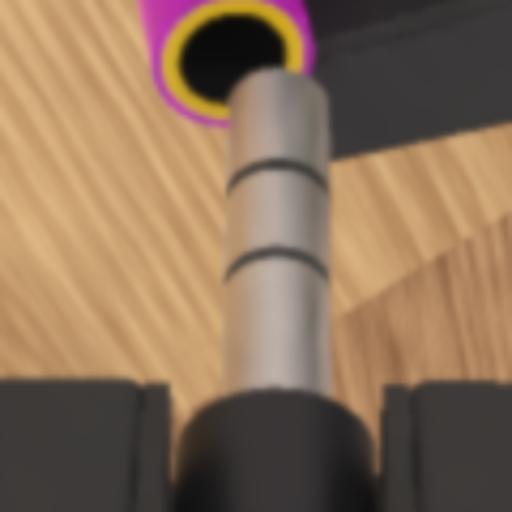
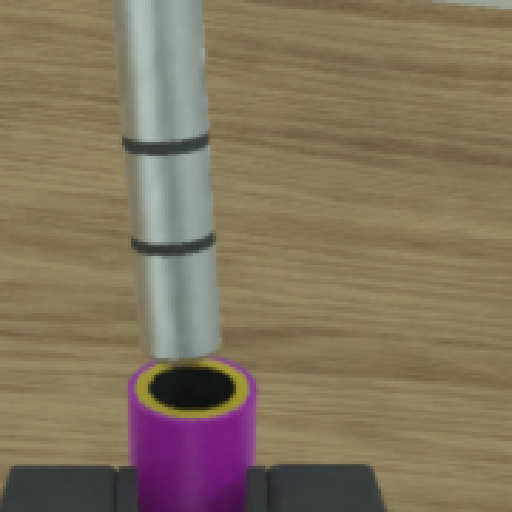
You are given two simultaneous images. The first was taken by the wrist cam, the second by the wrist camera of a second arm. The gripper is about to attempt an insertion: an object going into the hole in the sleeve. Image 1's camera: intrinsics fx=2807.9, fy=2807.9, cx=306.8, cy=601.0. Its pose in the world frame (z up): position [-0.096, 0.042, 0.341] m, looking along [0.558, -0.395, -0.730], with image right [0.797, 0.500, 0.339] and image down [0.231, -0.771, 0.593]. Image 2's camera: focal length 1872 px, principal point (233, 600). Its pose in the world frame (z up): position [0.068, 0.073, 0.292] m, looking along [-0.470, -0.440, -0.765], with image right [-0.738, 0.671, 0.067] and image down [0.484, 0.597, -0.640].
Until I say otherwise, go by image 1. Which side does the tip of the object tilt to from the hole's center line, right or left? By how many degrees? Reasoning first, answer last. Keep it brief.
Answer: Tip at (278, 98)
30 mm back along its center line: (276, 456)
If it were straight, that would be at (359, 410)
The difference has a component of 92.7 px left
At about 17.97 px/mm, that's 92.7 / 17.97 = 5.2 mm
Its back end leans asin(5.2 / 30) = 10° that way, so its tip points right
=> right, 10°
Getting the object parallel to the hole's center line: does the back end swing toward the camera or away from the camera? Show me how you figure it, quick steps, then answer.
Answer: If it were straight, the object would be seen about 36° from end-on
It's seen about 41° from end-on
Its back end leans 41 - 36 = 5° away from the camera, so its tip points toward the camera
=> toward
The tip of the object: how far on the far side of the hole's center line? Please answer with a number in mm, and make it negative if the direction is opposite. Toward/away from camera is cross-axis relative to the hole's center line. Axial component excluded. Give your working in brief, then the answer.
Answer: Image 1: tip at (278, 98), hole at (232, 59)
Image 2: tip at (181, 356), hole at (192, 388)
Let g be the gap along the axis, d the offset away from image 1's camera, and s the offset to the right in image 1
s ≈ 2.2 mm
In image 1 it looks 3.0 mm out along the axis: 0.57 g + 0.82 d - 0.01 s = 3.0
In image 2 it looks 2.5 mm out along the axis: 0.85 g + 0.03 d - 0.52 s = 2.5
Solving: g = 4.3 mm, d = 0.7 mm
=> 0.7
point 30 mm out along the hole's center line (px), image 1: (306, 361)
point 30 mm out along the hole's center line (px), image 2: (193, 21)
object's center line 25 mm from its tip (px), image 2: (158, 26)
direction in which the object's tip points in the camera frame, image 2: [0.05, 0.88, 0.47]
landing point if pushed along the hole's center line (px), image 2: (181, 402)
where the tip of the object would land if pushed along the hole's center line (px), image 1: (268, 60)
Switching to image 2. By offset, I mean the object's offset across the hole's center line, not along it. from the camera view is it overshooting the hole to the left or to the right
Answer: to the left
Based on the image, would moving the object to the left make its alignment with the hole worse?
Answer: Yes
